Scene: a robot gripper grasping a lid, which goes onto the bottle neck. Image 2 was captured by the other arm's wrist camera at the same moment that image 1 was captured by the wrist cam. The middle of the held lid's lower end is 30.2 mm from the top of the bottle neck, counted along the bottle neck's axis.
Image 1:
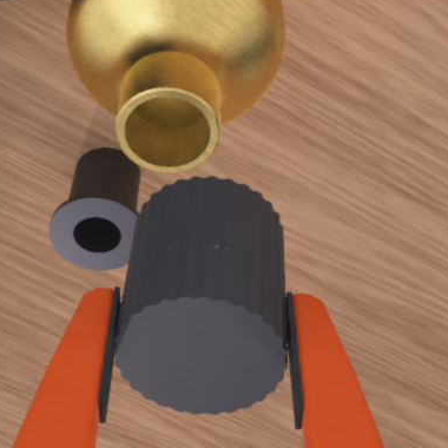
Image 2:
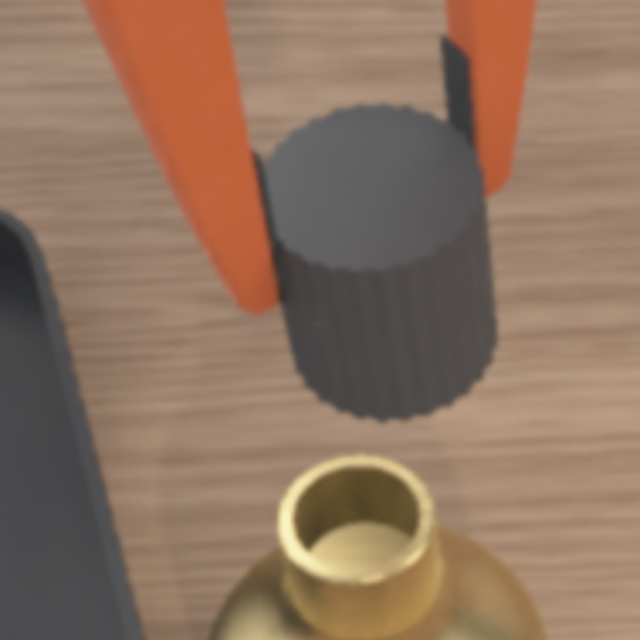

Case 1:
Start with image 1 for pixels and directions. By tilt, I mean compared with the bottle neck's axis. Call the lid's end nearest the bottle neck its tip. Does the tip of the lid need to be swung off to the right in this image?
No.
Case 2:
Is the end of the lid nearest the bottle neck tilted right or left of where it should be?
right
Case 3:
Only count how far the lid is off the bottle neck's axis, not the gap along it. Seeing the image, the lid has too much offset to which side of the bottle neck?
The right
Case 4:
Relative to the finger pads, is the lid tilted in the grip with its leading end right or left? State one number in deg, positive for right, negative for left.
+2
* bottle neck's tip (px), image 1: x=167, y=133
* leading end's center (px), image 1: x=209, y=234
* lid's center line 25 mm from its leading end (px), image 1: x=200, y=347
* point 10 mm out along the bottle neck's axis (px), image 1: x=164, y=163
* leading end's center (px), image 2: x=394, y=339
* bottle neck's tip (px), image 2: x=356, y=516
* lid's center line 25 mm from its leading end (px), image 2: x=372, y=198
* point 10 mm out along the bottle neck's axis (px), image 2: x=350, y=471
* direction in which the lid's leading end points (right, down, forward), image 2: [0.03, 0.51, 0.86]
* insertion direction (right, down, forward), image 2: [0.00, 0.53, 0.85]
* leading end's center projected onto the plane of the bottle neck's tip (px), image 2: x=409, y=485
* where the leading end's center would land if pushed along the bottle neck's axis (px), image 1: x=210, y=133
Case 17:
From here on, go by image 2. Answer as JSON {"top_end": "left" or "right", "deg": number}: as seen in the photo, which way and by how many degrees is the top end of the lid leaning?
{"top_end": "left", "deg": 2}
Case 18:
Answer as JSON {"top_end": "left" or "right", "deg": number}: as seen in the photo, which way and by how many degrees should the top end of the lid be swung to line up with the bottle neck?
{"top_end": "right", "deg": 2}
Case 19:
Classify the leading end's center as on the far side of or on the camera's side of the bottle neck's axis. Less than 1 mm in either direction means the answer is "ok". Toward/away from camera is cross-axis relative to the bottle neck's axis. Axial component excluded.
far side
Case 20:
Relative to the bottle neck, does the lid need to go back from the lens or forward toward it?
Forward toward the lens, 4 mm.
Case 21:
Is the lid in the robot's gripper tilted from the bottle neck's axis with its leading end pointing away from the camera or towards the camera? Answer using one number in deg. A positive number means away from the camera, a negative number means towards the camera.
+1
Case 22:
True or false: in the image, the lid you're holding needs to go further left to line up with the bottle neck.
True
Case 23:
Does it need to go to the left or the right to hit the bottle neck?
left
